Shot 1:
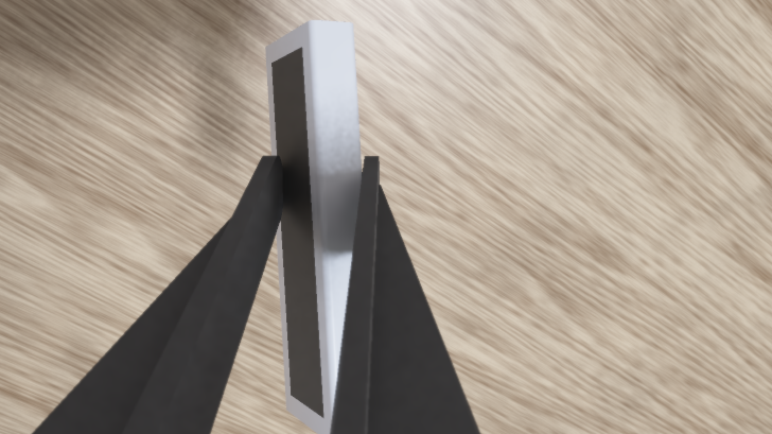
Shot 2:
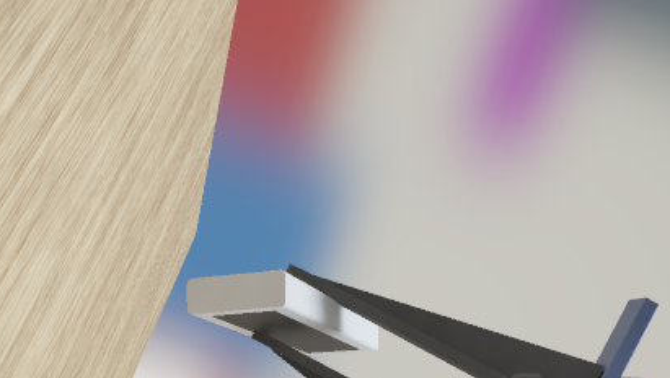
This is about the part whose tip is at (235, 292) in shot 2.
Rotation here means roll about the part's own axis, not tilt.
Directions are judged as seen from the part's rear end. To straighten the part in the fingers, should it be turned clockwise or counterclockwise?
counterclockwise
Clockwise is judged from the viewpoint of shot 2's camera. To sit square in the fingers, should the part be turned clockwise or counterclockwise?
clockwise
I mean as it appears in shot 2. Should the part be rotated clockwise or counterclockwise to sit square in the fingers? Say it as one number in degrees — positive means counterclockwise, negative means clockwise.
-29
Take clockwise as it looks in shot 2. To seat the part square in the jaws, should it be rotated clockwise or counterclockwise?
clockwise
